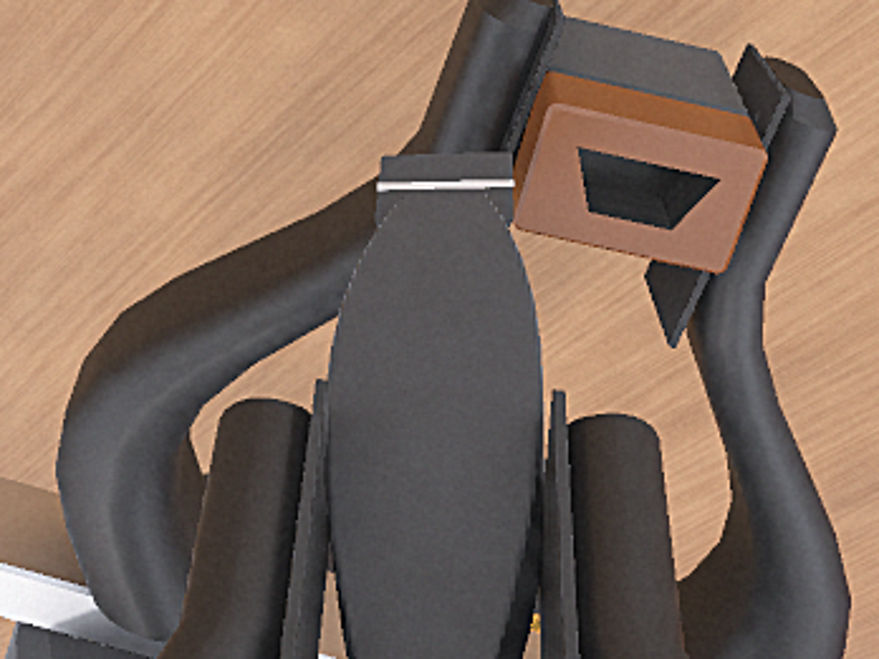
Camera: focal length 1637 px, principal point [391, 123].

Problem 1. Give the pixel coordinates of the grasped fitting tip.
[448, 174]

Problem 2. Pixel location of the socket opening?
[639, 192]

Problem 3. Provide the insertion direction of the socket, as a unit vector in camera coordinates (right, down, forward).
[0.01, -0.41, 0.91]

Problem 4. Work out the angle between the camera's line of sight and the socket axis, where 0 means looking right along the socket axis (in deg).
28°

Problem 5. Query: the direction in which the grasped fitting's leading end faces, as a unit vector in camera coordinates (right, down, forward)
[0.05, -0.56, 0.83]

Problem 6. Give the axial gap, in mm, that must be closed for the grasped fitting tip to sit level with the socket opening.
2.8 mm

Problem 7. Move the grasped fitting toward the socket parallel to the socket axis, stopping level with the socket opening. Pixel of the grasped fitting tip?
[447, 160]

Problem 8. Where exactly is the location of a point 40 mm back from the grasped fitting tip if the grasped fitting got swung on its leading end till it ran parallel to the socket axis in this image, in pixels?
[461, 464]

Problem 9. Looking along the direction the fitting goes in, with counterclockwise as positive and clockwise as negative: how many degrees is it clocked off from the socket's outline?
17°

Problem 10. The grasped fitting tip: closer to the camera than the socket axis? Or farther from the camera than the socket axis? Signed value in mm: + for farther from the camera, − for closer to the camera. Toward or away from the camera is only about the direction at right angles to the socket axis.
-5.9

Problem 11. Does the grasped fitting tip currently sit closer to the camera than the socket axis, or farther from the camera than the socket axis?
Closer

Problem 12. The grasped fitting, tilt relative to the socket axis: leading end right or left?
Right

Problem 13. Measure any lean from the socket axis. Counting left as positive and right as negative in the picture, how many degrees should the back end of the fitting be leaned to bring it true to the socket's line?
-4°

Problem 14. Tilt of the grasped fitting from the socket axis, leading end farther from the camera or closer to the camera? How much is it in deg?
Closer, 9°

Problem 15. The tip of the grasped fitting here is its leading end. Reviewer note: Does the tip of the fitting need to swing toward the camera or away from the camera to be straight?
The tip needs to swing 9° away from the camera.

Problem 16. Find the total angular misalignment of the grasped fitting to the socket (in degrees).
10°
